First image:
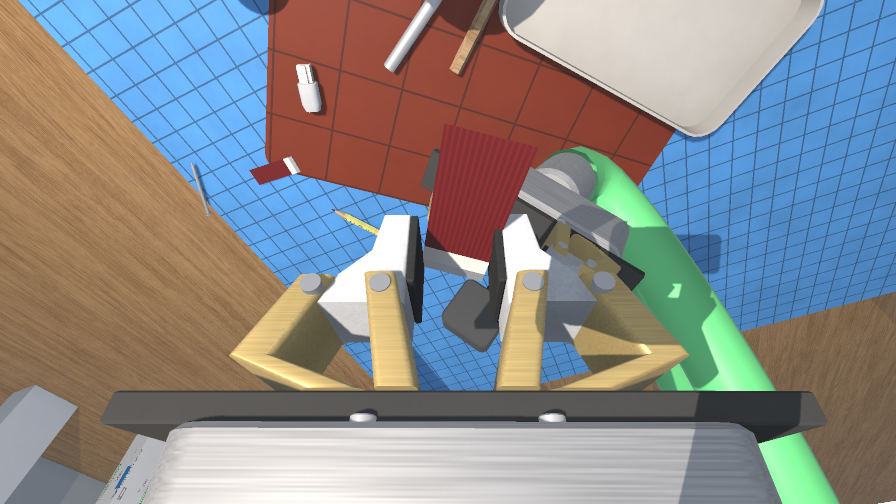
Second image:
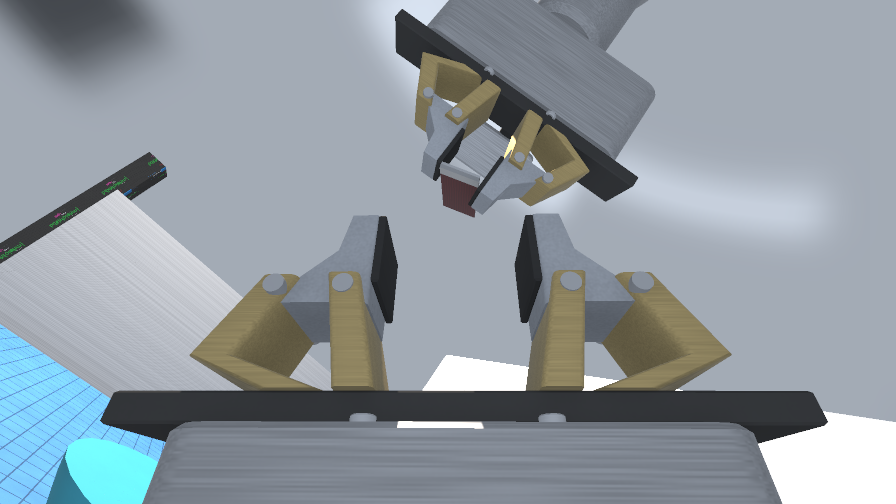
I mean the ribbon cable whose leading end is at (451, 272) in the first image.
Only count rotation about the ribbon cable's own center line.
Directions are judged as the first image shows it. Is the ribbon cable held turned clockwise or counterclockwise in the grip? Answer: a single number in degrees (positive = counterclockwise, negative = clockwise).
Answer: -12

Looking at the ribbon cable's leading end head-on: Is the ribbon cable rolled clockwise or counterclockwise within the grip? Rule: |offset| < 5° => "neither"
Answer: Counterclockwise

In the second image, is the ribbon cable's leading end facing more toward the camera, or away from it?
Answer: Toward
